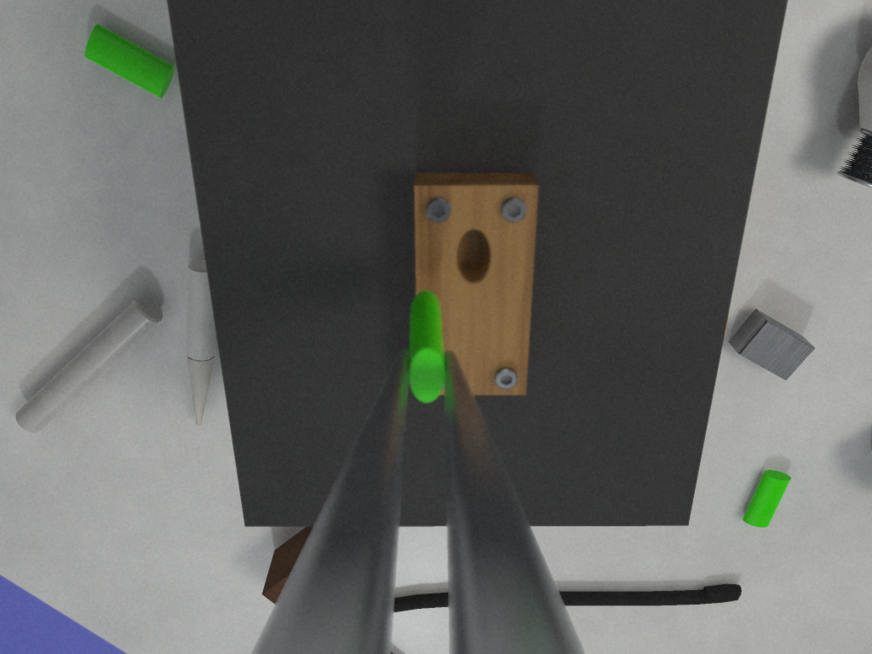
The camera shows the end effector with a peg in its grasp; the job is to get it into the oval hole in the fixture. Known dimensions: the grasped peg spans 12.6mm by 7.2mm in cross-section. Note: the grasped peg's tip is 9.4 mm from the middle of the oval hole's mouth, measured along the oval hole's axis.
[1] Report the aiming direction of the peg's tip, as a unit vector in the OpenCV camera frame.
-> [-0.03, -0.46, 0.89]

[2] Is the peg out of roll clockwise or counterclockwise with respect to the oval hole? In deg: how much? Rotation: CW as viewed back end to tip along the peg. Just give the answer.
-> Clockwise, 2°

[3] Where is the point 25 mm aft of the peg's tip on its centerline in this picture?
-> (426, 369)

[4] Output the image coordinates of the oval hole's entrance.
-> (473, 256)

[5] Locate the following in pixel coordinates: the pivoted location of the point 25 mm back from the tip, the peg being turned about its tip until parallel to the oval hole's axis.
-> (423, 366)

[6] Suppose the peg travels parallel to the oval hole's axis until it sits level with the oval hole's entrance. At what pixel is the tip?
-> (425, 299)

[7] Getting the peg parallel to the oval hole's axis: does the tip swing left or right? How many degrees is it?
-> Right, 1°

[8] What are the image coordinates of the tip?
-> (425, 314)

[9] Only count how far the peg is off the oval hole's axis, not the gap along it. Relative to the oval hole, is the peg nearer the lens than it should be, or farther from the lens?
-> Farther

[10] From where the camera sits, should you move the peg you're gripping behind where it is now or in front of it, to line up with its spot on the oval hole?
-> In front

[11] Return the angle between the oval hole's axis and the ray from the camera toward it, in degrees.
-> 20°

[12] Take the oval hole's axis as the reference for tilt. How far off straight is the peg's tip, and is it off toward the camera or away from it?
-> 2°, toward the camera

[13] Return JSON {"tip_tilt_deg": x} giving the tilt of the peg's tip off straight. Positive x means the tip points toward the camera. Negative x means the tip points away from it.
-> {"tip_tilt_deg": 2}
